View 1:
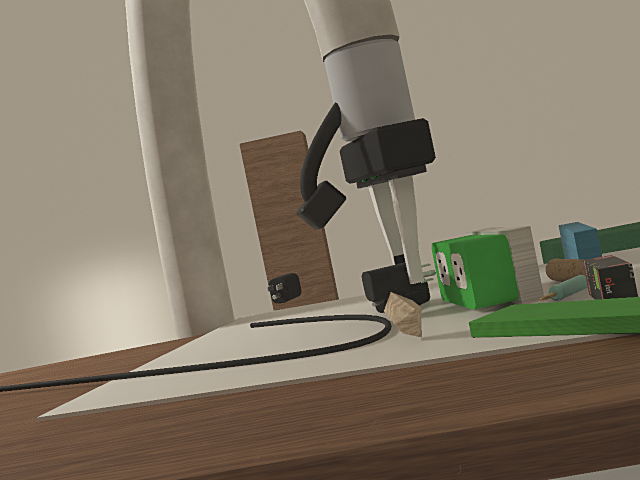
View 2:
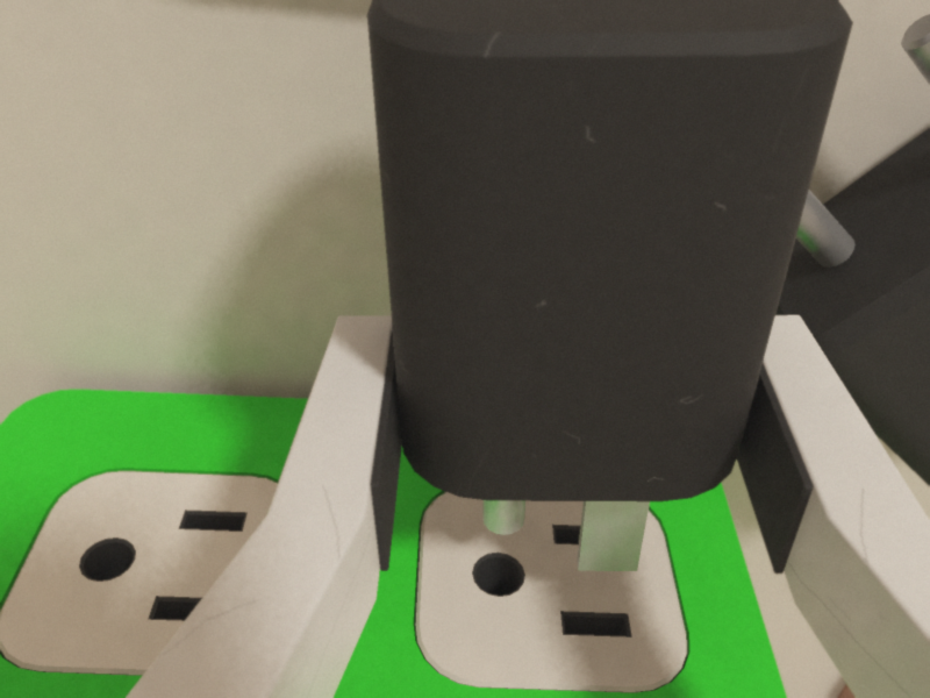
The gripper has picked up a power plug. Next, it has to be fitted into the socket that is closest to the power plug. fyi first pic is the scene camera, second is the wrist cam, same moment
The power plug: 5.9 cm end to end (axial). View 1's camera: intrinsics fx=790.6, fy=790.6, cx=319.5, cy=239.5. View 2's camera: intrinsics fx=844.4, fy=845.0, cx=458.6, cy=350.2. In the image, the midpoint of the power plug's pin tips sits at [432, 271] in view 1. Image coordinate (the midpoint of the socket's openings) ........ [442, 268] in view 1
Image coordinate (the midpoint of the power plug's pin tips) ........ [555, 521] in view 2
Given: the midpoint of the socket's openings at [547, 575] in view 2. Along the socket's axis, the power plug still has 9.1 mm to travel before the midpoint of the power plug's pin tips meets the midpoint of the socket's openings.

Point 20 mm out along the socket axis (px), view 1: [420, 273]
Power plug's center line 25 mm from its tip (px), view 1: [405, 278]
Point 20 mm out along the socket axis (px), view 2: [568, 460]
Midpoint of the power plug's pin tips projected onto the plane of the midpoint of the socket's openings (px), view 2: [546, 570]
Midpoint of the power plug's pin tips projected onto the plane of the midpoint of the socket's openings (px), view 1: [443, 269]

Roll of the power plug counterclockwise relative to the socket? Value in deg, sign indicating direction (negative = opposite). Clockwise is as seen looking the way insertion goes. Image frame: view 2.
-1

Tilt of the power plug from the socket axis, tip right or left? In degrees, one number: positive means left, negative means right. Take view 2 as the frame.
-4

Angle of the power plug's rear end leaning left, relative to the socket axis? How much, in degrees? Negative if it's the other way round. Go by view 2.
4

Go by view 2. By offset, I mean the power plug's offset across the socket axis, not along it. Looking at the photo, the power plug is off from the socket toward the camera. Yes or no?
No

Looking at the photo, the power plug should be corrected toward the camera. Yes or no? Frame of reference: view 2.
Yes

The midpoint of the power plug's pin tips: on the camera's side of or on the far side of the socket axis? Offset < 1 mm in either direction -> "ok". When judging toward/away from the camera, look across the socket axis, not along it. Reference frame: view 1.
ok

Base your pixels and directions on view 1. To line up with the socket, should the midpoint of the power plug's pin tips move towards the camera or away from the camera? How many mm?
0.0 mm
